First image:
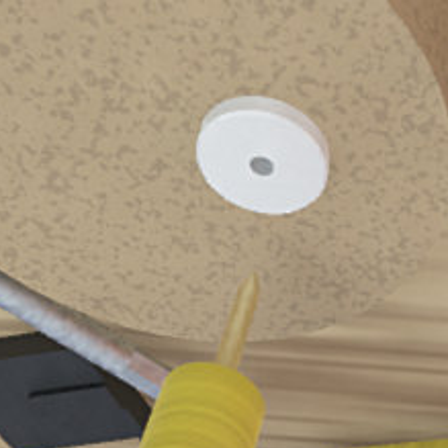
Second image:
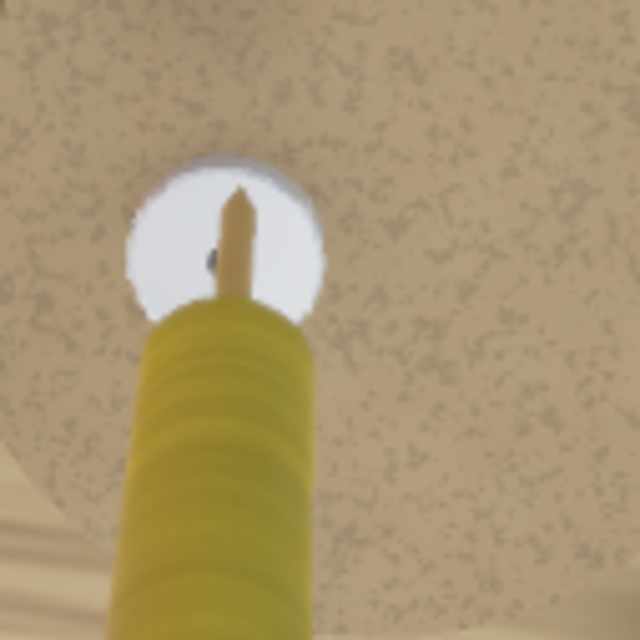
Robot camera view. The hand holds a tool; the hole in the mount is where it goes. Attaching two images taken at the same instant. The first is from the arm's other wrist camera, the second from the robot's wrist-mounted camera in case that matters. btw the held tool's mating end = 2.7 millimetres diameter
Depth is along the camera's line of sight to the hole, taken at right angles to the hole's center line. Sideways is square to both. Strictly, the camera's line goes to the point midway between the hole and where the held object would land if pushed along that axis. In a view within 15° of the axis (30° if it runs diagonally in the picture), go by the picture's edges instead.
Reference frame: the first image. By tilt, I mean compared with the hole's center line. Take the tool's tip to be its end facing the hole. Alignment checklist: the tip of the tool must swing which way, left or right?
left

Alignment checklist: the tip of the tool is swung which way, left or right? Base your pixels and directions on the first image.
right

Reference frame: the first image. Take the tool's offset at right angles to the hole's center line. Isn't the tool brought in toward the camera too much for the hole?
No

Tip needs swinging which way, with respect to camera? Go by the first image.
Toward the camera.

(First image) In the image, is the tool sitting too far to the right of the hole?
Yes

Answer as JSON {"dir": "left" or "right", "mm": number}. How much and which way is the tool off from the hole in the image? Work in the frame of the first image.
{"dir": "right", "mm": 1.6}

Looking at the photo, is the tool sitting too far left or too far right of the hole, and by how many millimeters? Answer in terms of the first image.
Too far right, 1.6 mm
